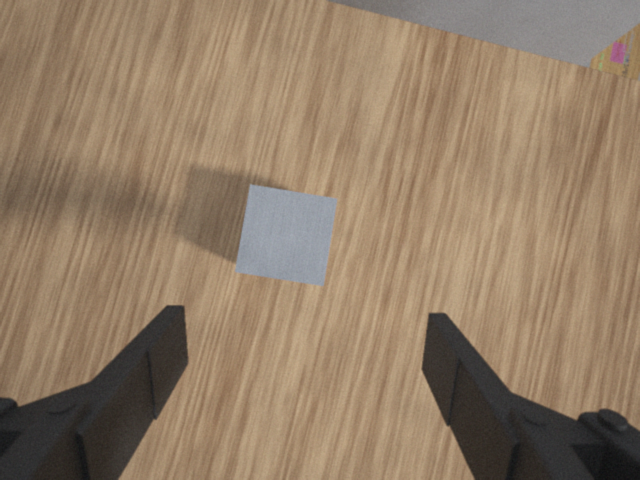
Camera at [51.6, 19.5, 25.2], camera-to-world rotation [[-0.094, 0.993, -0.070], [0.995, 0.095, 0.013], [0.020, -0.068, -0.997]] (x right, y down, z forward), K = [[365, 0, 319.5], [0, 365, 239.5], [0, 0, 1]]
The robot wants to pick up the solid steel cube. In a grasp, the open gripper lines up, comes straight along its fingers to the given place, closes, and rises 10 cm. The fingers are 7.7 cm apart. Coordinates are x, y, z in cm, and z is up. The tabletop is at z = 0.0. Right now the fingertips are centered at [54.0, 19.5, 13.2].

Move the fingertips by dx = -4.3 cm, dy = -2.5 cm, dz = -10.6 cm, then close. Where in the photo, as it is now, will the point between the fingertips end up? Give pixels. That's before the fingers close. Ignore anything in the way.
[276, 230]

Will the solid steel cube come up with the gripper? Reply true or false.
true

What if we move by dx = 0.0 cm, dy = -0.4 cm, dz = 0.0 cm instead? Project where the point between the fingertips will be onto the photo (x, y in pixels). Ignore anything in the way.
[294, 337]

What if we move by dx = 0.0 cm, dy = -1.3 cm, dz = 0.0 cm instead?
[267, 334]

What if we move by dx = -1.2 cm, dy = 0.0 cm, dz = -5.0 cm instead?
[310, 290]

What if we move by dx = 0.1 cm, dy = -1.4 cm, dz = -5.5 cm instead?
[278, 314]
